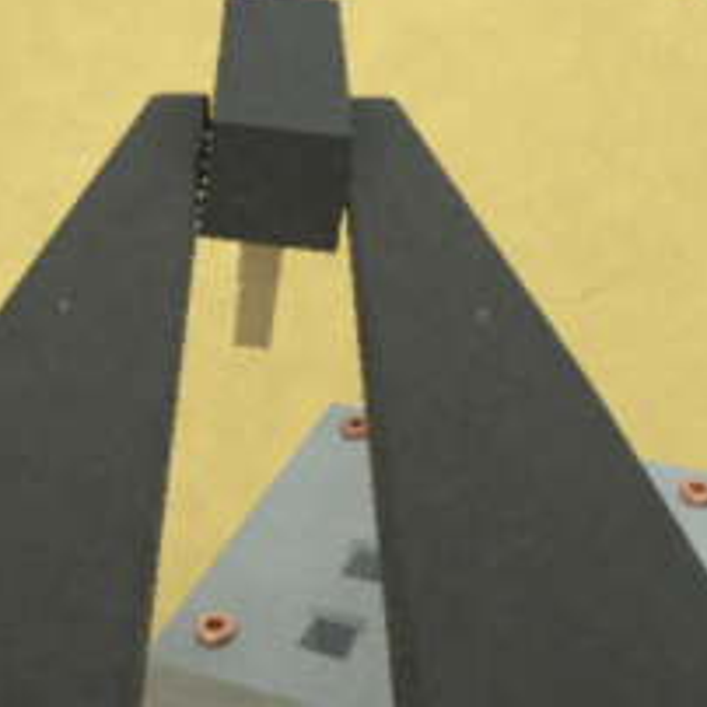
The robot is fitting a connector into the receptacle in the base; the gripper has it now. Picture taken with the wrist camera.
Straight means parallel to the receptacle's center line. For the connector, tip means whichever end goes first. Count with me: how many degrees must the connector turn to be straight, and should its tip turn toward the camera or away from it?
4 degrees, toward the camera.

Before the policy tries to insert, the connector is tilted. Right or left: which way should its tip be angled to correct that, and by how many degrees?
Right, 11 degrees

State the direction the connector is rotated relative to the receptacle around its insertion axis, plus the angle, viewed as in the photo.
counterclockwise, 24°

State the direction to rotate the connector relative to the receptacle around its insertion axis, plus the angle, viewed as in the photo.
clockwise, 24°

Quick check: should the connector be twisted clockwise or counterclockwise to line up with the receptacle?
clockwise

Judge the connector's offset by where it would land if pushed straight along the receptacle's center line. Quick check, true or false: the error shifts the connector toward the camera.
False

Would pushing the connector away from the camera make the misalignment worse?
Yes

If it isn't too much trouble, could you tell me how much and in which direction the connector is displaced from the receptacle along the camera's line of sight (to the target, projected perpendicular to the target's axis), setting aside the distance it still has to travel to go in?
5.6 mm away from the camera

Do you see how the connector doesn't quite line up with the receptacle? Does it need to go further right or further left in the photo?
It needs to go further right.

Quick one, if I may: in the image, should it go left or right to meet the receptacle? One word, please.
right
